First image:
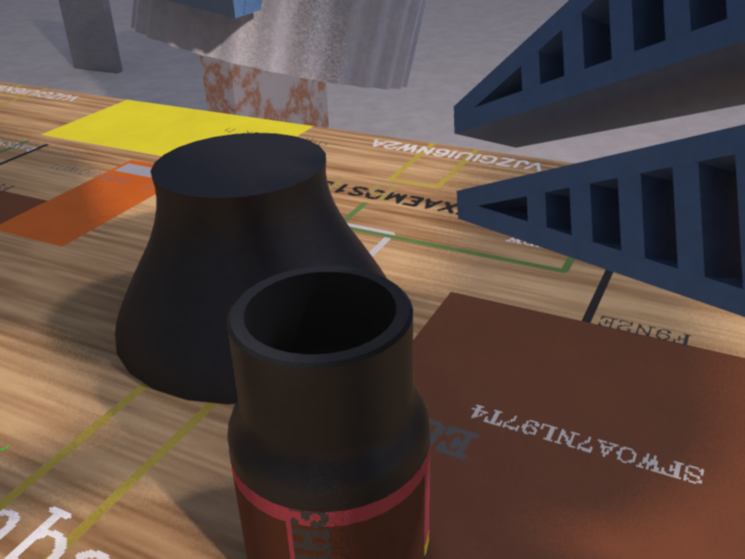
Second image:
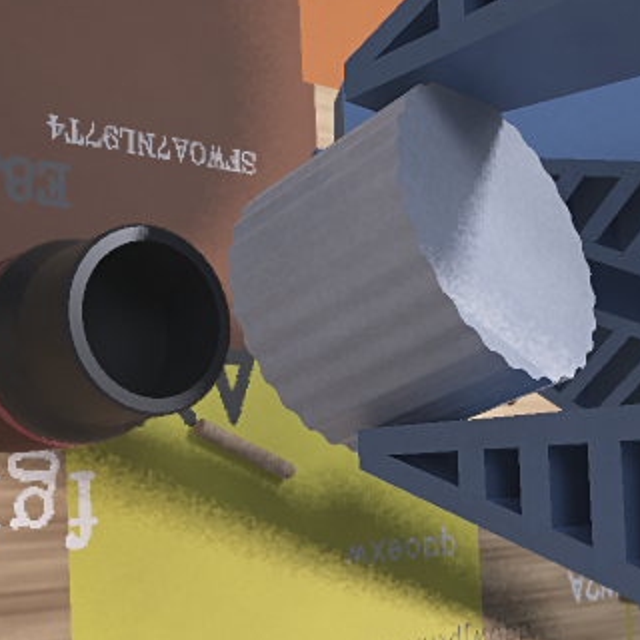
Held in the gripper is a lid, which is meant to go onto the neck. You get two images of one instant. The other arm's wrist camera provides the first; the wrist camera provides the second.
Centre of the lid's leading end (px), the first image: [273, 54]
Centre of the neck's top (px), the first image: [320, 309]
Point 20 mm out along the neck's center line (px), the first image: [312, 205]
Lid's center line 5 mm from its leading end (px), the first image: [280, 16]
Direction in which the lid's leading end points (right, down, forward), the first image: [-0.22, 0.91, 0.35]
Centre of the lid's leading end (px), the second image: [334, 317]
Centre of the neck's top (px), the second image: [153, 319]
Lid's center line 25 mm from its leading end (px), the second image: [492, 233]
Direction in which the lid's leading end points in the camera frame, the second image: [-0.66, 0.32, 0.68]
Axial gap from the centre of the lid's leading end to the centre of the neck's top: 45.6 mm
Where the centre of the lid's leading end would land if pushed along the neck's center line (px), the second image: [155, 360]
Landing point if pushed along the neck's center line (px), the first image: [300, 329]

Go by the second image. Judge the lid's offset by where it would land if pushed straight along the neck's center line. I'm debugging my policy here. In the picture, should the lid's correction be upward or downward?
Upward

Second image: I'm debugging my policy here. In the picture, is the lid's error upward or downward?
Downward

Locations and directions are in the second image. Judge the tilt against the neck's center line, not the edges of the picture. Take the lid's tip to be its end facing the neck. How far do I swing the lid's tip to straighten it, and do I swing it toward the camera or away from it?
12°, away from the camera

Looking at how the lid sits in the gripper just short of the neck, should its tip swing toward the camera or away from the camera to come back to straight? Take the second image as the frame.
Its tip should swing 12° away from the camera.

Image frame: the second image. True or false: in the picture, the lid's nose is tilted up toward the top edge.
False

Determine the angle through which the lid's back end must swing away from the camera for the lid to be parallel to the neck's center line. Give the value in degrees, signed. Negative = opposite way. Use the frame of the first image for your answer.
-7

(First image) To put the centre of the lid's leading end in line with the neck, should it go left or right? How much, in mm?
Right, 3.7 mm

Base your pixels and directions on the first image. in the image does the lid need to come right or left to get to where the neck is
right
